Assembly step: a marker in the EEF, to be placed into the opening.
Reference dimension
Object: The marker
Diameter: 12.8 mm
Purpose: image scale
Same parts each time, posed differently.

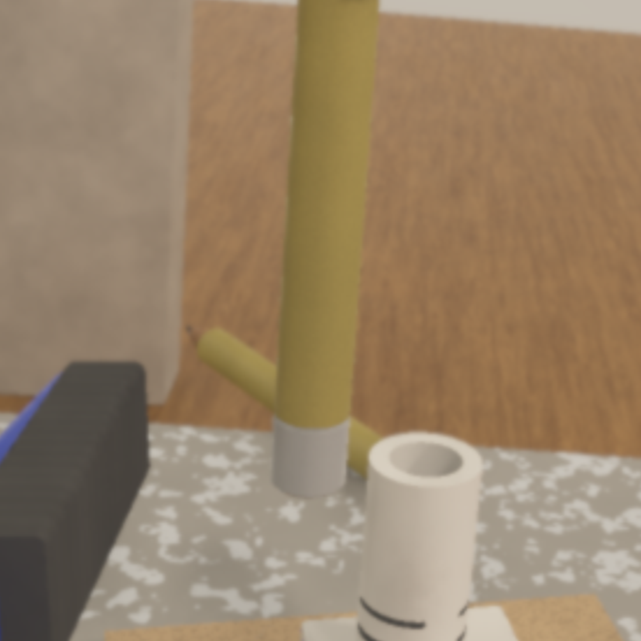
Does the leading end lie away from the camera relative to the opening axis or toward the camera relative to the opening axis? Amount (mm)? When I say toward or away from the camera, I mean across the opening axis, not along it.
Toward, 23.3 mm
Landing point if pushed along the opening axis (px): (305, 515)
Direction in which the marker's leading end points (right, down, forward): [-0.09, 0.96, 0.25]
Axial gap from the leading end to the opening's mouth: 6.1 mm

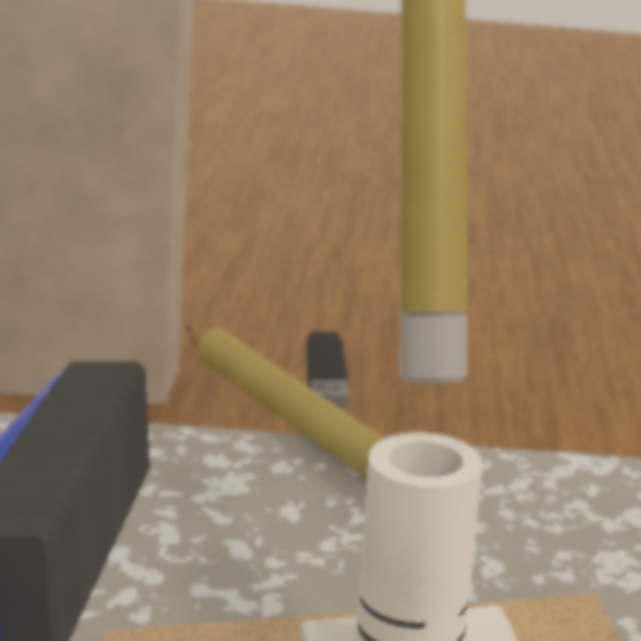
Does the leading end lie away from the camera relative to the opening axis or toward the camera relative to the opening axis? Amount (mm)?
Away, 8.3 mm
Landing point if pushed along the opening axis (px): (428, 439)
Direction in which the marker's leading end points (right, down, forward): [0.00, 1.00, -0.08]
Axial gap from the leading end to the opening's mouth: 12.4 mm

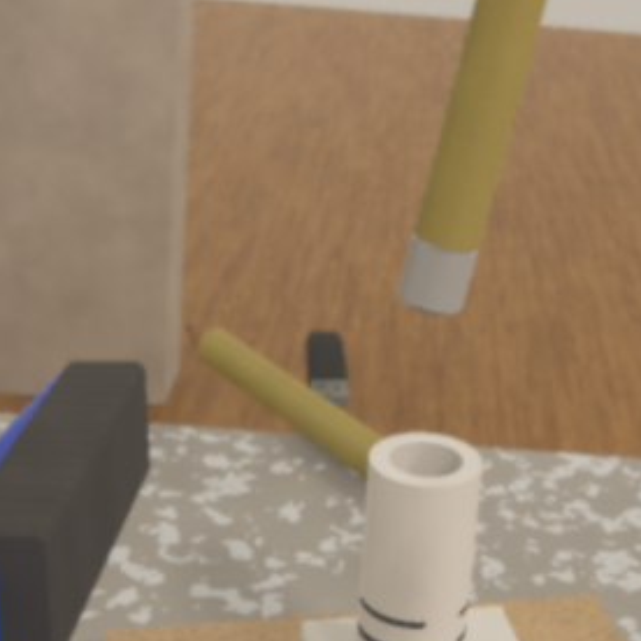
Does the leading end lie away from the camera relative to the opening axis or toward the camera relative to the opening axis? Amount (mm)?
Away, 11.2 mm
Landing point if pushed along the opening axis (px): (417, 431)
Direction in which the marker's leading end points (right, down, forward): [-0.26, 0.95, 0.19]
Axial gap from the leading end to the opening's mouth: 26.7 mm

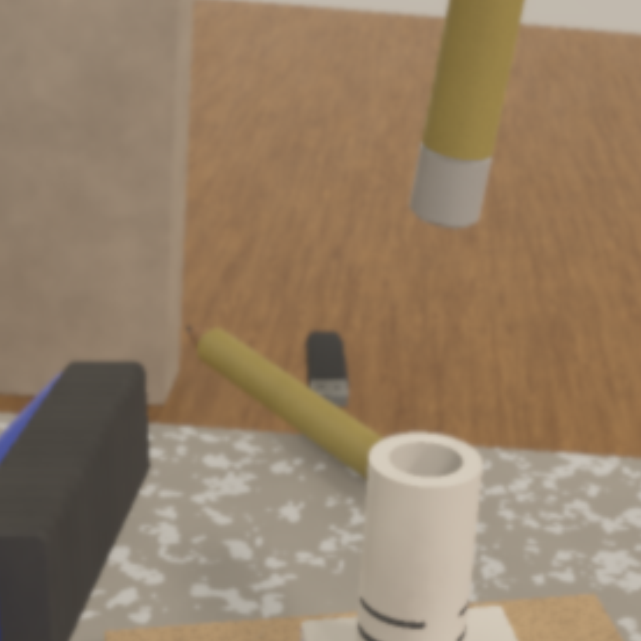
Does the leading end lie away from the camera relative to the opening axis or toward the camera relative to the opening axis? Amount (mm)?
Toward, 1.6 mm
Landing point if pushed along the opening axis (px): (421, 462)
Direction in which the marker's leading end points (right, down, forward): [-0.19, 0.93, 0.32]
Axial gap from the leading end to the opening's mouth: 48.9 mm

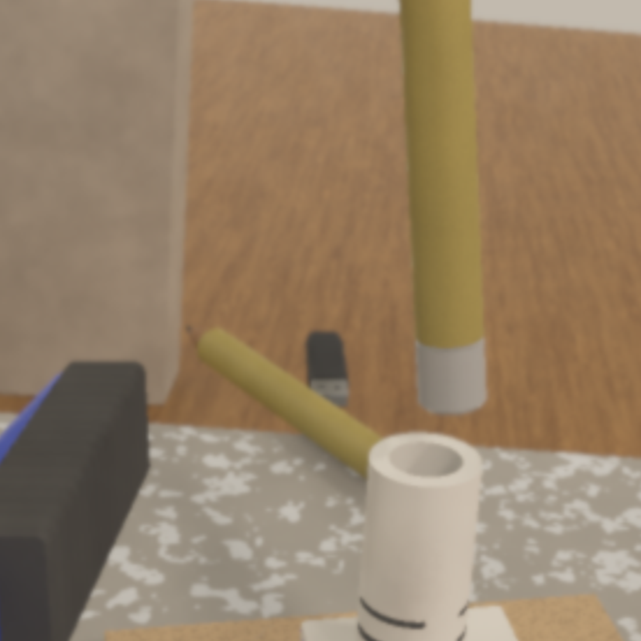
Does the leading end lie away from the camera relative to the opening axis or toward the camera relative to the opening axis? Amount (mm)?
Away, 0.7 mm
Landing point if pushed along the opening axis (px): (447, 459)
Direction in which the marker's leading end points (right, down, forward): [0.04, 0.98, 0.21]
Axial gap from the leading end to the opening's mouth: 11.5 mm

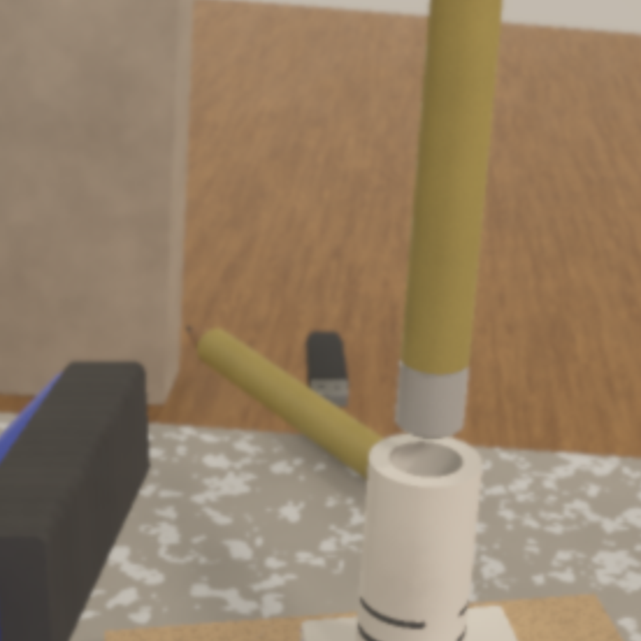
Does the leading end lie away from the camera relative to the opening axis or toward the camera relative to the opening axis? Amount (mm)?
0.0 mm
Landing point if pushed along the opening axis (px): (426, 459)
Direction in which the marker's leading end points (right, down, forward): [-0.09, 0.96, 0.25]
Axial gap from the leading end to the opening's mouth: 6.9 mm

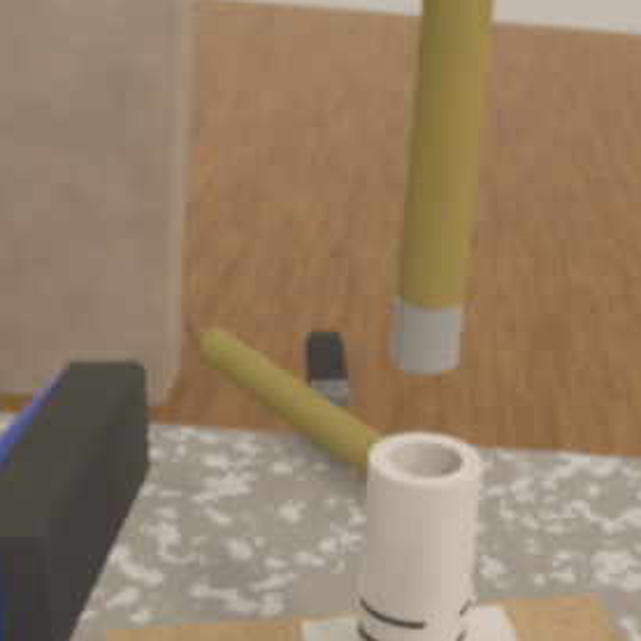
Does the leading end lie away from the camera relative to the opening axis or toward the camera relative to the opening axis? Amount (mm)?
Away, 4.5 mm
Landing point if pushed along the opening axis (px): (416, 447)
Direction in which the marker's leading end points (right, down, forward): [-0.10, 0.96, 0.25]
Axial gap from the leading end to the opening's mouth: 17.6 mm
